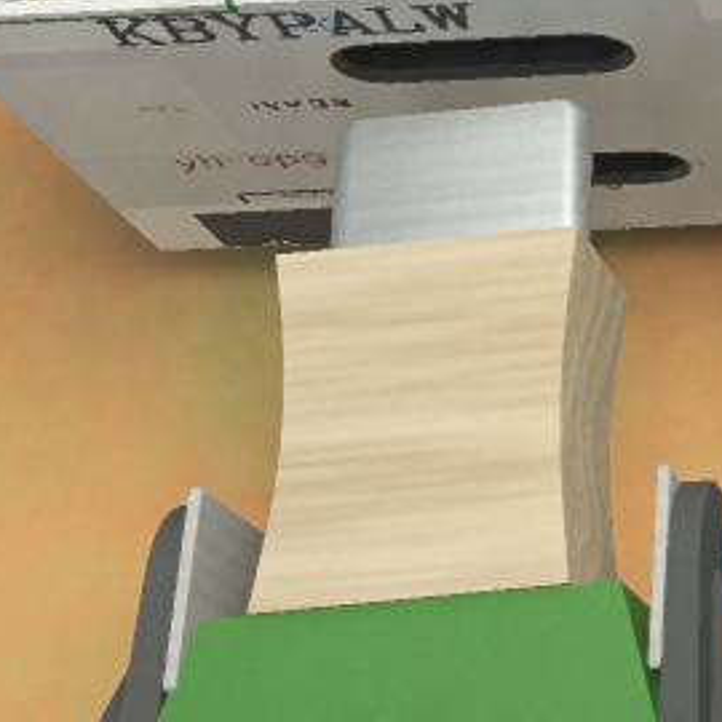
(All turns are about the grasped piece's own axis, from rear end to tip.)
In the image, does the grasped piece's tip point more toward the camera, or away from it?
Away
